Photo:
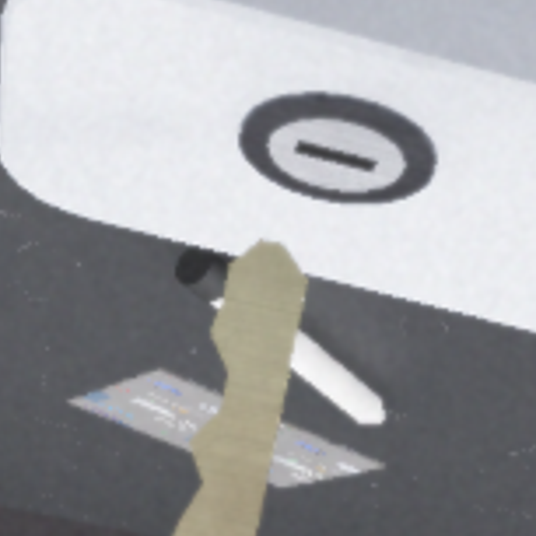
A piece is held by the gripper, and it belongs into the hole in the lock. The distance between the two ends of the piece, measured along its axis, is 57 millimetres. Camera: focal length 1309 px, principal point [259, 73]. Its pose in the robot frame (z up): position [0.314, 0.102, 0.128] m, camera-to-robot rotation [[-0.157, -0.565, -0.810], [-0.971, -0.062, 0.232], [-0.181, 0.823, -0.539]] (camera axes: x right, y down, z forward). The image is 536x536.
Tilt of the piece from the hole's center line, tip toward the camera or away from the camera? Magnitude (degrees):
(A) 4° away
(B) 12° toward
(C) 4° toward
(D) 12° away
B

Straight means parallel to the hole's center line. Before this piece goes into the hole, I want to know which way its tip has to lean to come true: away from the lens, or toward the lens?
Away from the lens

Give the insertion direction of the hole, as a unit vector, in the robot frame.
[0.00, 0.00, -1.00]
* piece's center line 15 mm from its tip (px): [240, 395]
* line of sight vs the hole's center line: 60°

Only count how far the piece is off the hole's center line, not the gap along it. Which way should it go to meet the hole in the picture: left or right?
Right
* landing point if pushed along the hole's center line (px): [292, 145]

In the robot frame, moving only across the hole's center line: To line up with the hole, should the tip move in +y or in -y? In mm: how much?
4.4 mm -y

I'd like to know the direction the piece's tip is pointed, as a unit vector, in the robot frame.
[0.20, -0.07, -0.98]
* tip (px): [272, 244]
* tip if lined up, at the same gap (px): [318, 255]

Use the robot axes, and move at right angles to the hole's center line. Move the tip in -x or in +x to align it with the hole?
-x
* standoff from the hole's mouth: 11.5 mm

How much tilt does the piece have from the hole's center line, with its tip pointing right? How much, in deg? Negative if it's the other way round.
1
